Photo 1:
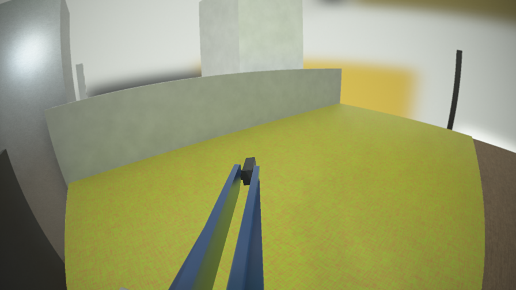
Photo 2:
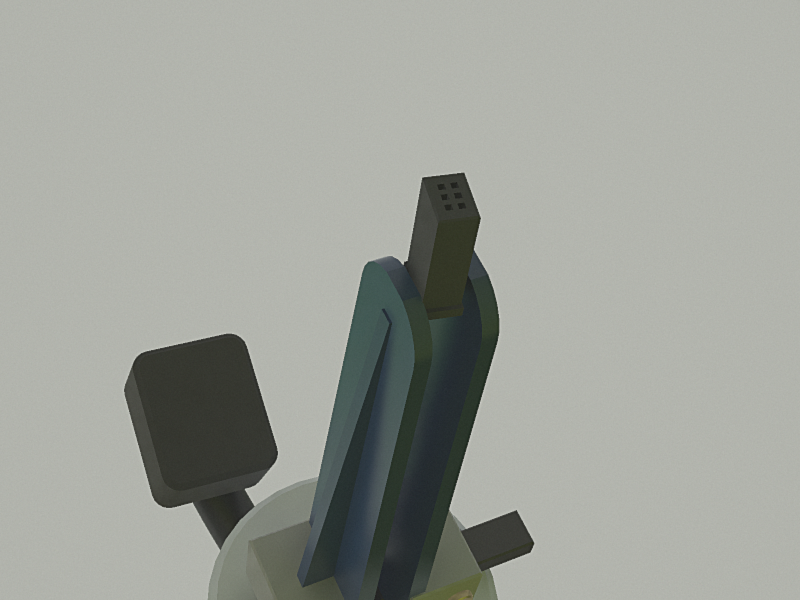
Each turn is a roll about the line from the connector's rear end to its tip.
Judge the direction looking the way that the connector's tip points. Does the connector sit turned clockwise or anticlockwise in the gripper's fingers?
anticlockwise
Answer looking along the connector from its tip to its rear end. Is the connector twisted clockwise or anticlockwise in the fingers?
clockwise
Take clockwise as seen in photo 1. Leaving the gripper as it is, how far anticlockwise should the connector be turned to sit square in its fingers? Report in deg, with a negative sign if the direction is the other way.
-11
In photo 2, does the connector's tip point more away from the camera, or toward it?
toward
